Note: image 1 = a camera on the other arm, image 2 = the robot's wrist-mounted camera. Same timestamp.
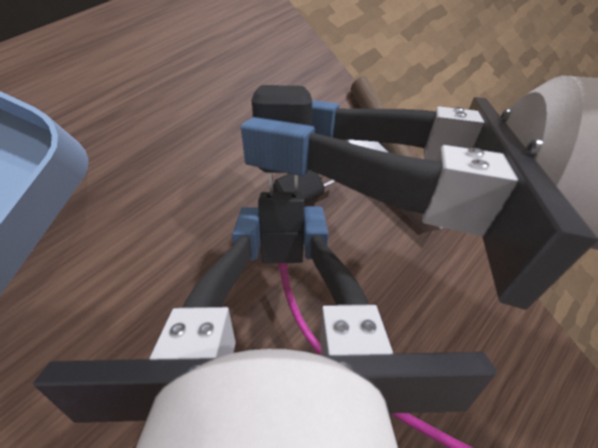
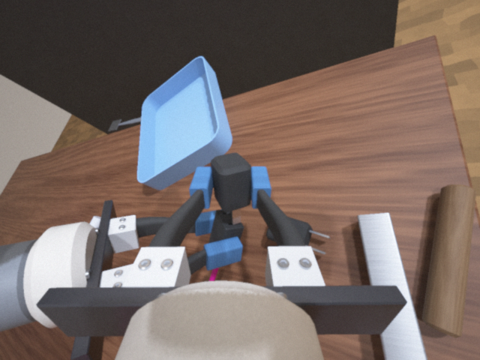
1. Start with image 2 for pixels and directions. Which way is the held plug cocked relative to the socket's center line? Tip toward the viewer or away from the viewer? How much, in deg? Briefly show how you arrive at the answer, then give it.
Tip at (233, 217)
30 mm back along its center line: (231, 185)
If it were straight, that would be at (242, 183)
The difference has a component of 3.0 px toward the viewer
At about 0.64 px/mm, that's 3.0 / 0.64 = 4.7 mm
Its tail end leans asin(4.7 / 30) = 9° that way, so its tip points away from the viewer
=> away, 9 deg
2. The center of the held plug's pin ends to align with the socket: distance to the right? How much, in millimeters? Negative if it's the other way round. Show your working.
Tip at (233, 217), socket at (229, 218)
Gap along the axis ≈ 0.9 mm
Pushed straight in, it lands at (233, 218)
Its miss has a component of 3.4 px to the right
Scale that way ≈ 1.31 px/mm
Offset = 3.4 / 1.31 = 2.6 mm
=> -2.6
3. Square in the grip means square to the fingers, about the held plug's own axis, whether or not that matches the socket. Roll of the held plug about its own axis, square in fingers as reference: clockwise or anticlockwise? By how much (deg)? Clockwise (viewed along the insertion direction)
anticlockwise, 24 deg
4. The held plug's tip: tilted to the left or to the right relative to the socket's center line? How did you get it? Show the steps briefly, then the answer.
Tip at (233, 217)
30 mm back along its center line: (231, 185)
If it were straight, that would be at (242, 183)
The difference has a component of 10.3 px to the left
At about 1.44 px/mm, that's 10.3 / 1.44 = 7.2 mm
Its tail end leans asin(7.2 / 30) = 14° that way, so its tip points to the right
=> right
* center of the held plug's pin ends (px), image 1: (283, 192)
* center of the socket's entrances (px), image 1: (281, 195)
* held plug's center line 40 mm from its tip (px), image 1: (282, 113)
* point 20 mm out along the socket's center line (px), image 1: (280, 156)
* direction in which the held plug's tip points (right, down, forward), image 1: [-0.03, 0.76, 0.64]
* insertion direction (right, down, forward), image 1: [-0.01, 0.92, 0.40]
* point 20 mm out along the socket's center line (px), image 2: (235, 196)
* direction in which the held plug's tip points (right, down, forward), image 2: [0.02, 0.84, 0.54]
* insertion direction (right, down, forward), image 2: [-0.24, 0.88, 0.42]
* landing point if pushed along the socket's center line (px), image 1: (283, 194)
